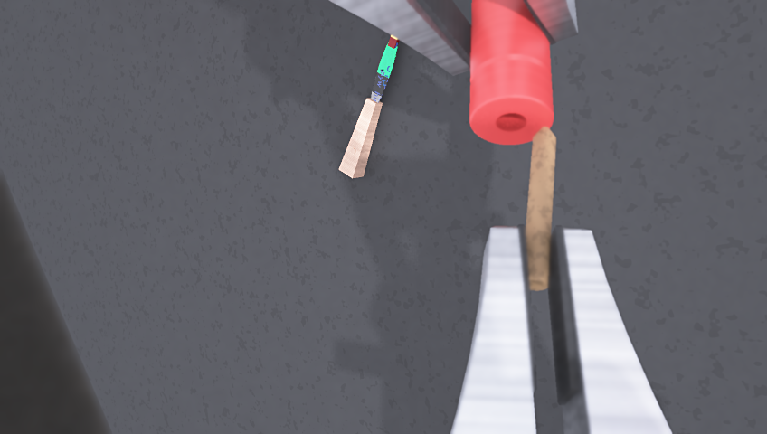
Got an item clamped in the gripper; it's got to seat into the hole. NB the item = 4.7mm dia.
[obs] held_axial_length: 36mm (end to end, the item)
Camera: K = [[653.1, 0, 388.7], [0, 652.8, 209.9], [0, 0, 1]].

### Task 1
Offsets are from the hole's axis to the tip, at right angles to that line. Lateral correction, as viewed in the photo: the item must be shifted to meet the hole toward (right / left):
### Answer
Left

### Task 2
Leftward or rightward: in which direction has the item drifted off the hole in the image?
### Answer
Rightward

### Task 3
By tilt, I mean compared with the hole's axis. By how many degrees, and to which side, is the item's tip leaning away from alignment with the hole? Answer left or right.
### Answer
5 degrees, right

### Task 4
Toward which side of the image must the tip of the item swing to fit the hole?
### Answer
Left

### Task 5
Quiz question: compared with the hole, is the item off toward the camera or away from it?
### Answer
Away from it

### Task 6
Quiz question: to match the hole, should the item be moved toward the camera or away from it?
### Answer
Toward it
